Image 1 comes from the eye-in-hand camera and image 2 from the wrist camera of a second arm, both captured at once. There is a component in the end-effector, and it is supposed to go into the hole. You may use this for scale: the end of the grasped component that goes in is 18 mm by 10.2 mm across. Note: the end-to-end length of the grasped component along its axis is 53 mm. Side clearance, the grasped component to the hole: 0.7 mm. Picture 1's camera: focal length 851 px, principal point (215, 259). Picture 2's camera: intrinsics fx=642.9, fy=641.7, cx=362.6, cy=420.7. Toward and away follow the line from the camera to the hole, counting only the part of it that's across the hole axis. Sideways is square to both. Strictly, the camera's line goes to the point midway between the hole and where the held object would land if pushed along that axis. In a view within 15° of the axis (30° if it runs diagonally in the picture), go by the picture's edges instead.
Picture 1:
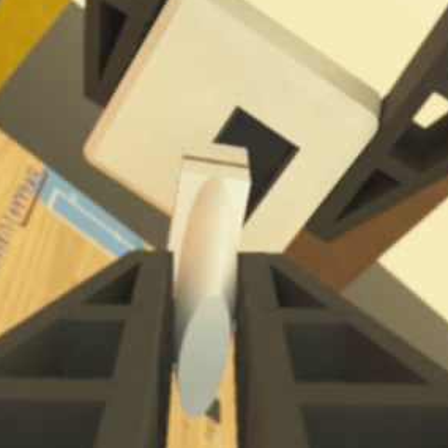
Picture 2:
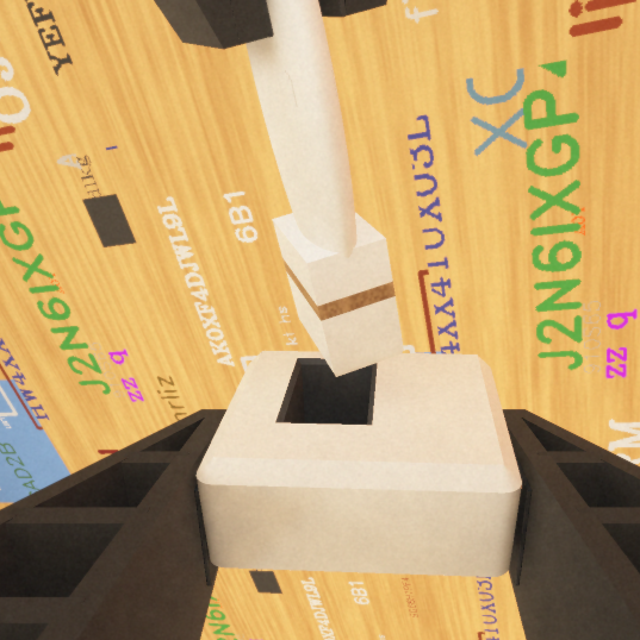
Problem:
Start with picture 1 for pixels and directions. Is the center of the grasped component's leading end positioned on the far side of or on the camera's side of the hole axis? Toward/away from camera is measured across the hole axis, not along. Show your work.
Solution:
Picture 1: leading end at (206, 192), hole at (236, 173)
Picture 2: leading end at (349, 338), hole at (331, 388)
Let g be the gap along the axis, d the offset away from picture 1's camera, and s the offset to the right in picture 1
s ≈ -2.8 mm
In picture 1 it looks 5.2 mm out along the axis: 0.41 g + 0.91 d + 0.02 s = 5.2
In picture 2 it looks 7.3 mm out along the axis: 0.89 g + 0.46 d + 0.01 s = 7.3
Solving: g = 6.8 mm, d = 2.7 mm
Final answer: far side

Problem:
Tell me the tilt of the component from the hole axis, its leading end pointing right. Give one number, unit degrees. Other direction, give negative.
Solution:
-10

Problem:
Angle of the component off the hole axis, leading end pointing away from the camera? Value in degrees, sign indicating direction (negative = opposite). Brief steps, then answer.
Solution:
Leading end at (206, 192)
50 mm back along its center line: (203, 346)
If it were straight, that would be at (112, 354)
The difference has a component of 44.8 px towards the camera
At about 6.88 px/mm, that's 44.8 / 6.88 = 6.5 mm
Its back end leans asin(6.5 / 50) = 7° that way, so its leading end points away from the camera
Final answer: 7

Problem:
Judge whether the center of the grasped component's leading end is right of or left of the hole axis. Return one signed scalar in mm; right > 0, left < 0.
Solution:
-2.8

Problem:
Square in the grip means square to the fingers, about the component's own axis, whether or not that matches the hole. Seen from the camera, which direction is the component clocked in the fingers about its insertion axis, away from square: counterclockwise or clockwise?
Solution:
clockwise

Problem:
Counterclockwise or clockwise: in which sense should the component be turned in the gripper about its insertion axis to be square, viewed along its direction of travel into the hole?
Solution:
Counterclockwise

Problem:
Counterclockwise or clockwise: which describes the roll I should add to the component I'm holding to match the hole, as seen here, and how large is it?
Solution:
Clockwise, 22°.
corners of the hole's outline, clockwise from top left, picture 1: (238, 110), (295, 149), (234, 231), (181, 196)
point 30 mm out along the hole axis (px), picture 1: (196, 249)
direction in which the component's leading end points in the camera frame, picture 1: [0.00, -0.43, 0.90]
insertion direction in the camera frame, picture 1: [0.21, -0.45, 0.87]
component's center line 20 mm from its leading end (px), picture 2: (319, 205)
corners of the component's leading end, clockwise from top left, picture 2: (302, 324), (360, 305), (401, 353), (336, 377)
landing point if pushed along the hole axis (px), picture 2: (349, 379)
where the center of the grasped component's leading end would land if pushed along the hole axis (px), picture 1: (215, 178)
